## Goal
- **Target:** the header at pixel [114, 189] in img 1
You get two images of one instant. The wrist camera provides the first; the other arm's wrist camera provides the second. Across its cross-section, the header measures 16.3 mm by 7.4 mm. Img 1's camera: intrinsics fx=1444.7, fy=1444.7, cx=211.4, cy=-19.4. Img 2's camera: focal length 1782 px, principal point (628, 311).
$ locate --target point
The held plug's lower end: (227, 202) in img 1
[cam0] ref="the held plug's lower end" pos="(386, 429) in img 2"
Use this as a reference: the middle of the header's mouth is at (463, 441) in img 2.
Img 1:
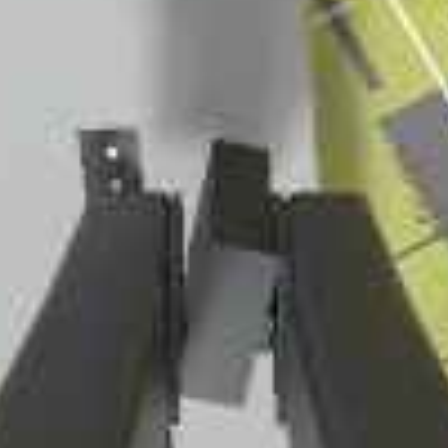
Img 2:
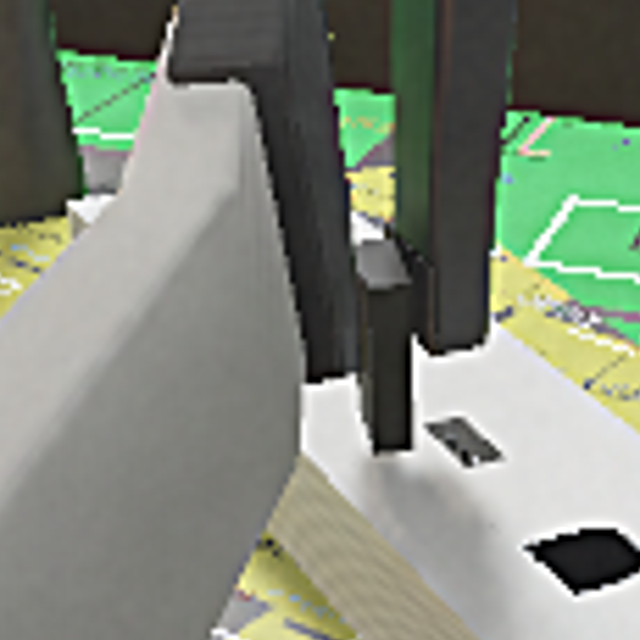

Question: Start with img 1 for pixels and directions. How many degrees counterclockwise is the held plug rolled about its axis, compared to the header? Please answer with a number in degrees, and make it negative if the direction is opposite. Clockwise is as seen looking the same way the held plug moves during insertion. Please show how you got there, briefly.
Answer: Across its leading end, its midline runs from (199, 197) to (254, 208)
Matched to the header, that would run from (199, 205) to (255, 200)
So it's rolled about 17° clockwise
Answer: -17
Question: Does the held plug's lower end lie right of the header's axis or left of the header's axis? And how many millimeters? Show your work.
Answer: Leading end at (227, 202), header at (114, 189)
Gap along the axis ≈ 5.9 mm
Pushed straight in, it lands at (229, 182)
Its miss has a component of 111.2 px right
Scale that way ≈ 8.13 px/mm
Offset = 111.2 / 8.13 = 13.7 mm
Answer: Right, 13.7 mm
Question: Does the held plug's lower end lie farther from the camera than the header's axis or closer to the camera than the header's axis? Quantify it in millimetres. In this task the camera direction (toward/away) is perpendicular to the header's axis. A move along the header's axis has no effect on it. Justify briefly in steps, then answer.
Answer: Img 1: leading end at (227, 202), header at (114, 189)
Img 2: leading end at (386, 429), header at (463, 441)
Let g be the gap along the axis, d the offset away from img 1's camera, and s the offset to the right in img 1
s ≈ 13.7 mm
In img 1 it looks -2.5 mm out along the axis: 0.43 g + 0.9 d - 0.08 s = -2.5
In img 2 it looks 1.7 mm out along the axis: 0.87 g + 0.48 d - 0.1 s = 1.7
Solving: g = 6.0 mm, d = -4.4 mm
Answer: Closer, 4.4 mm
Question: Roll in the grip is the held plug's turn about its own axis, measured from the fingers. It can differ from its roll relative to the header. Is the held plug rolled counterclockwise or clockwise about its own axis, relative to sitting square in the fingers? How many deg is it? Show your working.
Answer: Across its leading end, its midline runs from (199, 197) to (254, 208)
Square in the fingers, that would run from (198, 202) to (255, 203)
So it's rolled about 12° clockwise
Answer: Clockwise, 12°
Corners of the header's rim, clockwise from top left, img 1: (76, 130), (136, 126), (150, 248), (92, 251)
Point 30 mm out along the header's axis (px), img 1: (76, 309)
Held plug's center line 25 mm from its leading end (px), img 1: (226, 304)
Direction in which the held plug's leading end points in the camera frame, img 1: [0.01, -0.27, 0.96]
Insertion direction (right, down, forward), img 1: [0.07, -0.27, 0.96]
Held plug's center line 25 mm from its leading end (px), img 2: (379, 290)
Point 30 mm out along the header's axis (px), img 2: (468, 277)
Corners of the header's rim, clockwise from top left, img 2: (421, 425), (460, 415), (507, 457), (467, 468)
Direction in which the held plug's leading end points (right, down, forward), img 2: [-0.02, 0.89, 0.45]
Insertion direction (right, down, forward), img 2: [-0.06, 0.91, 0.42]
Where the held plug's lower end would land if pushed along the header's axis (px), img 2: (386, 461)
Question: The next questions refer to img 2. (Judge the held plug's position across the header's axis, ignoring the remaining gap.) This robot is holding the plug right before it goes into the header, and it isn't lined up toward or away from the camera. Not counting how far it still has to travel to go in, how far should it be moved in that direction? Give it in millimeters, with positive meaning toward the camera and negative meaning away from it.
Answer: -6.8 mm
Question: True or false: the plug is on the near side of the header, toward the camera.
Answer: True
